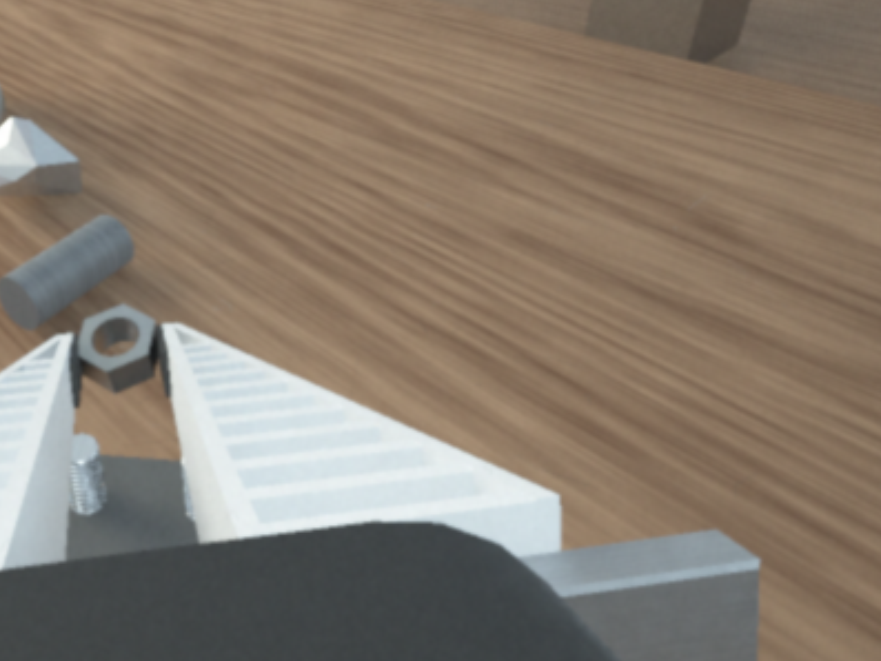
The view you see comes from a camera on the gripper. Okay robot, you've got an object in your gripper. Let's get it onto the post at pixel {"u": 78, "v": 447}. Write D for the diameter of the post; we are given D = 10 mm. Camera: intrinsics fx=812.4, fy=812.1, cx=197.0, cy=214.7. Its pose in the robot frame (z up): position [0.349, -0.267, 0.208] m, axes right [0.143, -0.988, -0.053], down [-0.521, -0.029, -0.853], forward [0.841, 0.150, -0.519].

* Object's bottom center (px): (123, 360)
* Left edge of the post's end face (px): (59, 451)
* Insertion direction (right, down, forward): [0.05, 0.85, 0.52]
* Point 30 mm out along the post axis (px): (61, 355)
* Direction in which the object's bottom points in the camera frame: [0.14, 0.73, 0.67]
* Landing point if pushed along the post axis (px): (136, 455)
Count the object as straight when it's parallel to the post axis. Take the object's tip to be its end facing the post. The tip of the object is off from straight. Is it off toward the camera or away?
away
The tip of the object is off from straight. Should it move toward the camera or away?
toward
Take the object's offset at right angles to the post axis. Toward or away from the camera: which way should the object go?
Away from the camera
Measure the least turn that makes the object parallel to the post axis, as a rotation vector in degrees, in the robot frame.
[4, 12, 0]
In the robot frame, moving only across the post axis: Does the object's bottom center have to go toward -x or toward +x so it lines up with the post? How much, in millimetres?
1.2 mm +x
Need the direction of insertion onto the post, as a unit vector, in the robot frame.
[0.00, 0.00, -1.00]
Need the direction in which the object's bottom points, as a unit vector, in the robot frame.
[0.20, -0.06, -0.98]
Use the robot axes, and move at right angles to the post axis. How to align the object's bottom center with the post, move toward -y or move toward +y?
+y
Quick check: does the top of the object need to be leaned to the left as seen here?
No.
